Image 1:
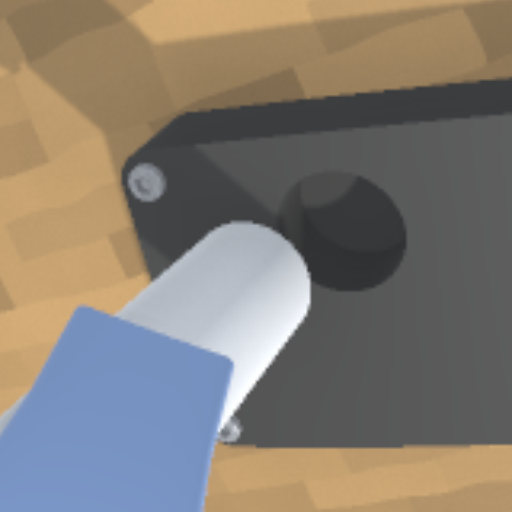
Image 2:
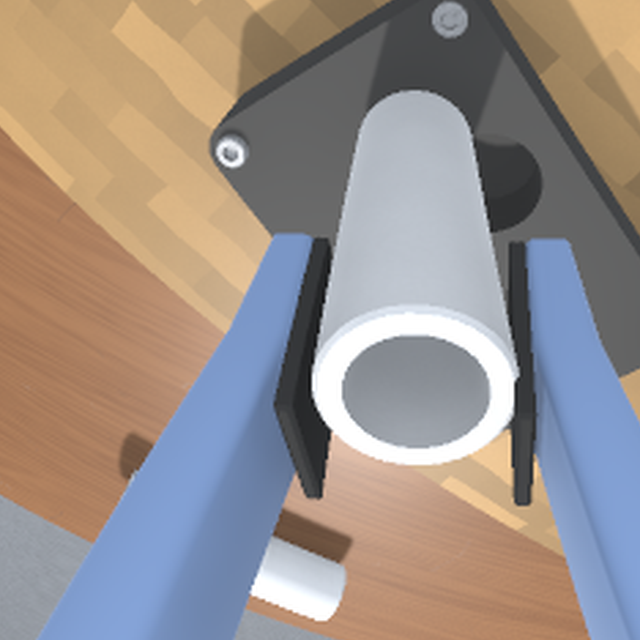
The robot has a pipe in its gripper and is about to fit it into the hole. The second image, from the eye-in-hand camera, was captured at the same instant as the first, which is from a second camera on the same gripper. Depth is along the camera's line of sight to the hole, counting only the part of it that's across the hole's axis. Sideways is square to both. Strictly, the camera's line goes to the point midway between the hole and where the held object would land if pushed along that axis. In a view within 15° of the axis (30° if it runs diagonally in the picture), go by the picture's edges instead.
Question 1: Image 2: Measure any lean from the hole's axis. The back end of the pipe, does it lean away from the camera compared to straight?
No
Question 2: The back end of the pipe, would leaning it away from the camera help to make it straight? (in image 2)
Yes
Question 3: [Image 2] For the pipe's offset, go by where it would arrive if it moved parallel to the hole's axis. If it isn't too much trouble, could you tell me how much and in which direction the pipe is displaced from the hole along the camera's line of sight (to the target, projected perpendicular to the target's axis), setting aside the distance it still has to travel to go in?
8.9 mm toward the camera
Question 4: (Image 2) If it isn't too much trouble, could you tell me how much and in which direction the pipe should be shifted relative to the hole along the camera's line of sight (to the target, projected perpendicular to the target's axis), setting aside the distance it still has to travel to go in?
8.9 mm away from the camera
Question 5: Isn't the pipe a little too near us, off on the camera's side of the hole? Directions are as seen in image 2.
Yes
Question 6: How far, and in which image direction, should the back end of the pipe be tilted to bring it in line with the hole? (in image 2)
4.2° to the left
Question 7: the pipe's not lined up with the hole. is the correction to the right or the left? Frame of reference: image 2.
to the right
